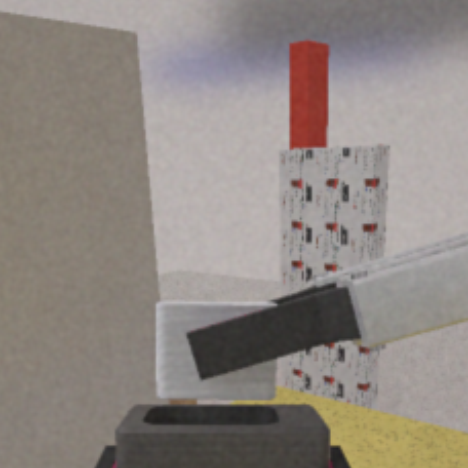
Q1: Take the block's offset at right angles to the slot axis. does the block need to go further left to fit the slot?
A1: yes
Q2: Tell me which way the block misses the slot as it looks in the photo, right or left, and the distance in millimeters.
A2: Right, 1.6 millimeters
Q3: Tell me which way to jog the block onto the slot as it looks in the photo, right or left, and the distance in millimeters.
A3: Left, 1.6 millimeters
